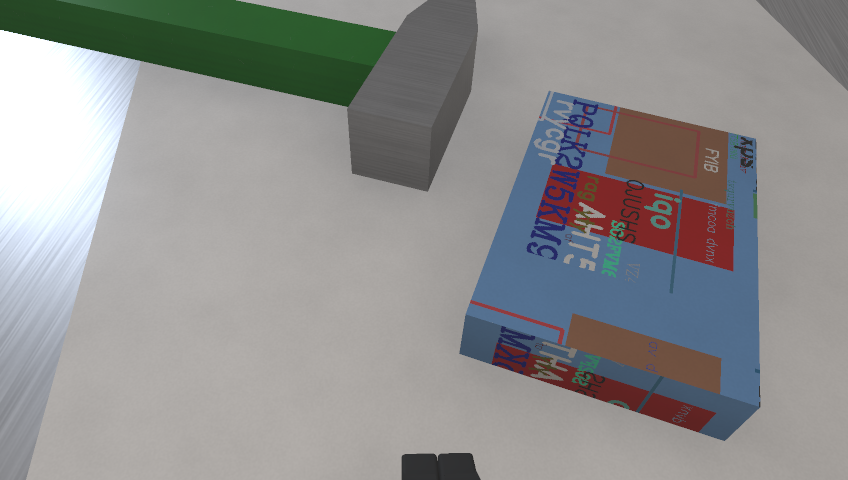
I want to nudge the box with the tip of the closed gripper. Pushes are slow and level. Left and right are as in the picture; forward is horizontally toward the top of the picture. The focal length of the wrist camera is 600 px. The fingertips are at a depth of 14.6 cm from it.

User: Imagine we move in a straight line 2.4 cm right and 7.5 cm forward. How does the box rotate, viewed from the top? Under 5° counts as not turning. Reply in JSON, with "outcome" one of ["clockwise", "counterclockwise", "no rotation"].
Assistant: {"outcome": "clockwise"}
